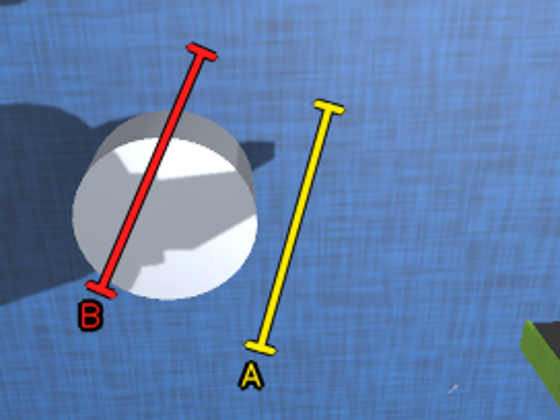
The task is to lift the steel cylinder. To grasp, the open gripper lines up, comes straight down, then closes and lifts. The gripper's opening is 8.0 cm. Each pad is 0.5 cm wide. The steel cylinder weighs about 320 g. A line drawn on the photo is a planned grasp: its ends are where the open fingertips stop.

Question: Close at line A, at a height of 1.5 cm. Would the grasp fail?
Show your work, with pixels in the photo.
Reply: Open fingertips: (260, 347) and (329, 107)
Way in: clear.
Between the pads: nothing. They close 0.9 cm to the side of it.
Answer: Yes
